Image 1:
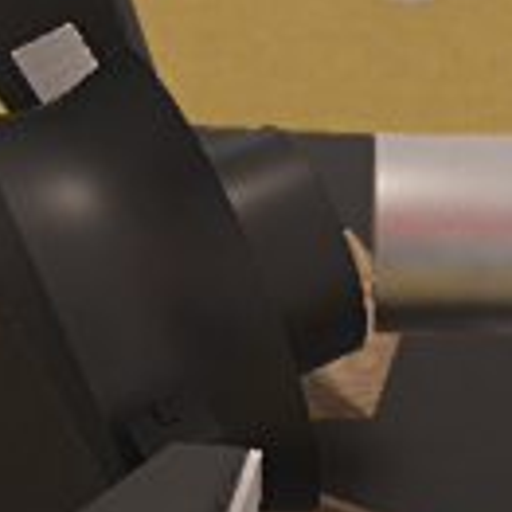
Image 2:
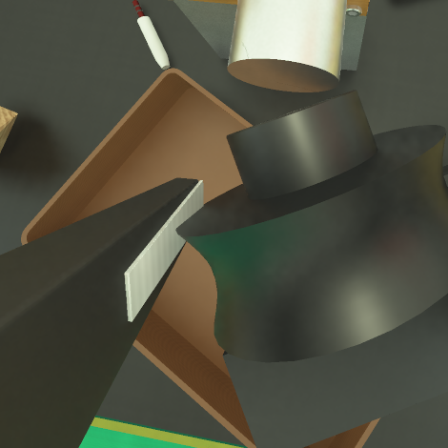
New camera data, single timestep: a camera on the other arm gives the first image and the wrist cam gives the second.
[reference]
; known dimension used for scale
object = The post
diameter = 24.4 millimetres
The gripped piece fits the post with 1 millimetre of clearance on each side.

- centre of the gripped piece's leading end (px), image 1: (311, 237)
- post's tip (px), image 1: (374, 233)
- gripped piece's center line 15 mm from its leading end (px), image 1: (195, 286)
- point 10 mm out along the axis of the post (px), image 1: (292, 232)
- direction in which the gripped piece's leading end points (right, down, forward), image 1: [0.86, -0.36, 0.35]
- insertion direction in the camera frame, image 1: [1.00, 0.01, 0.06]
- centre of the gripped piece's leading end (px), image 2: (292, 111)
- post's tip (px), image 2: (284, 77)
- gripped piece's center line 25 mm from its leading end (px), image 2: (331, 221)
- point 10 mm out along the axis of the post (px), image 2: (278, 122)
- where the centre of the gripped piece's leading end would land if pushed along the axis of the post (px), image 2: (296, 77)
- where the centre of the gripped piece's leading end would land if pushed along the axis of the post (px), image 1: (374, 238)
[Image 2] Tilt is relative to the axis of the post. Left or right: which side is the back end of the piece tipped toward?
Right
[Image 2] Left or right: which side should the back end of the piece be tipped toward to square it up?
Left
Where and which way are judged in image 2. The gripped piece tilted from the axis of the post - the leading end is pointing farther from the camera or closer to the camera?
closer
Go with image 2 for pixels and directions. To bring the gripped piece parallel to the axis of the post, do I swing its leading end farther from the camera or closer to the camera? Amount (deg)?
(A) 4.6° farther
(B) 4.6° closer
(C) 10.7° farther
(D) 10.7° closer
C
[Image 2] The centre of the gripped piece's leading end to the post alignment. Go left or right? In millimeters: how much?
3 mm left
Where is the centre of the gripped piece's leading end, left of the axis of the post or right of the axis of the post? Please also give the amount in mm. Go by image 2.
3 mm right
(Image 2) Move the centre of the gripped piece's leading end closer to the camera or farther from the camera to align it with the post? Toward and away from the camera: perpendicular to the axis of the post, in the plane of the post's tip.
farther
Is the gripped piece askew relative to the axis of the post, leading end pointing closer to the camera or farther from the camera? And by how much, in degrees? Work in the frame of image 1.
17.6° farther
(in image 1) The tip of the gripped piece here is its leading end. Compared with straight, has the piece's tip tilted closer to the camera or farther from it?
Farther from the camera.
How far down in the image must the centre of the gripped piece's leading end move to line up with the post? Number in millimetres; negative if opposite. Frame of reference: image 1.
-1
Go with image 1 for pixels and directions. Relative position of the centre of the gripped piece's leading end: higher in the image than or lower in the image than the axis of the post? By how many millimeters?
1 mm lower
